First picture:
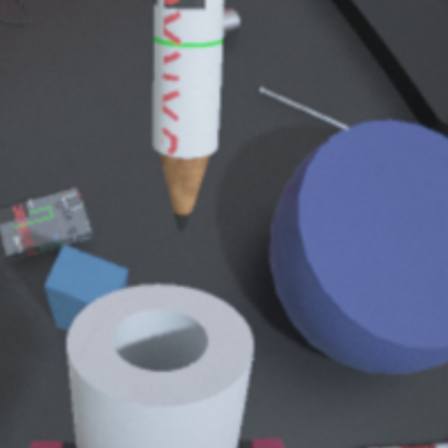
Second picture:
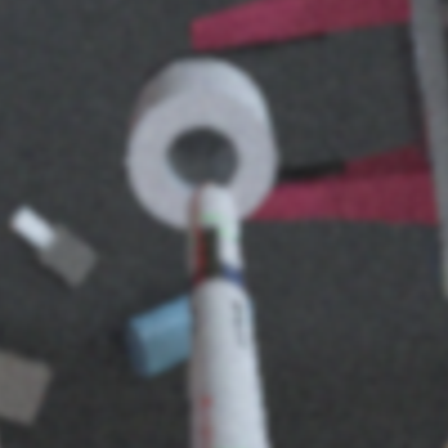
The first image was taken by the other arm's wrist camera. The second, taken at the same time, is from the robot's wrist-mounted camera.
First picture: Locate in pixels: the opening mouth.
(160, 338)

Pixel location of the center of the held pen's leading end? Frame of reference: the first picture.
(181, 230)

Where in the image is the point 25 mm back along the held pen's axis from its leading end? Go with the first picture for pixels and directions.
(188, 29)

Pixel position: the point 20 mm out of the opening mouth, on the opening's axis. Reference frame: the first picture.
(164, 217)

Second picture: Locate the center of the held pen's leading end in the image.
(208, 184)

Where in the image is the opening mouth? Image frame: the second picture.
(201, 161)

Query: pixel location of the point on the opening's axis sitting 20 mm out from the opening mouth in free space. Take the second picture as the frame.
(204, 199)

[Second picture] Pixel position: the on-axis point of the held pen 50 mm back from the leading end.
(218, 317)

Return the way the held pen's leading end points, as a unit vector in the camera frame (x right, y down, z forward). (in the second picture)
[0.00, -0.22, 0.98]

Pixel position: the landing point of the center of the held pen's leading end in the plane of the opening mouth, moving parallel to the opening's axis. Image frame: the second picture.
(205, 149)

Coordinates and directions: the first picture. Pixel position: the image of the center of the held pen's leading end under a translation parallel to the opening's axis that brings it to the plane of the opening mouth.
(176, 343)

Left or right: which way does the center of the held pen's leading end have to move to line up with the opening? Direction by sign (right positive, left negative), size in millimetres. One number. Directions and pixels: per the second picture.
-0.8

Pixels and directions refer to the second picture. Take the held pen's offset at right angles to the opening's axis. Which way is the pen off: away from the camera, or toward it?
toward

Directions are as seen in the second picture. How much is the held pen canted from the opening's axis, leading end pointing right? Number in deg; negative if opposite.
0
